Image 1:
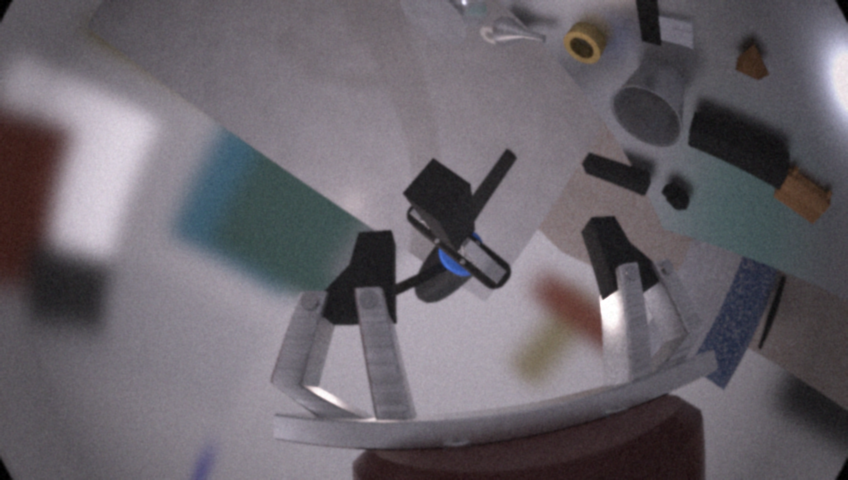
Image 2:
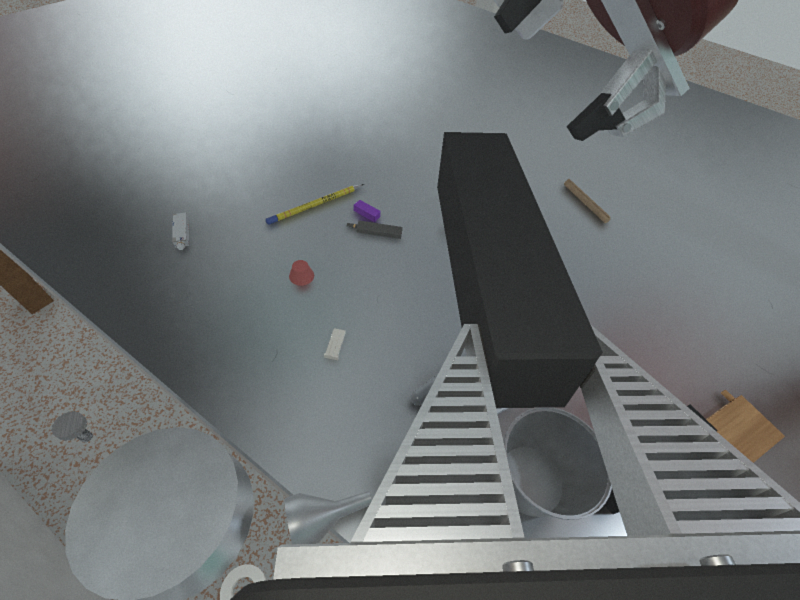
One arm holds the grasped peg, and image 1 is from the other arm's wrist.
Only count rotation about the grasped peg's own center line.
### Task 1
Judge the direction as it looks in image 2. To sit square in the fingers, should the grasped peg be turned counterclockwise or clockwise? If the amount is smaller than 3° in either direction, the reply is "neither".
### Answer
neither
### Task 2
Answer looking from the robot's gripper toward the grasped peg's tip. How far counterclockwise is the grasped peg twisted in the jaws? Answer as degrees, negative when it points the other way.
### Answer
0
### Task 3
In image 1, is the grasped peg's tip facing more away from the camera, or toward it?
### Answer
Toward
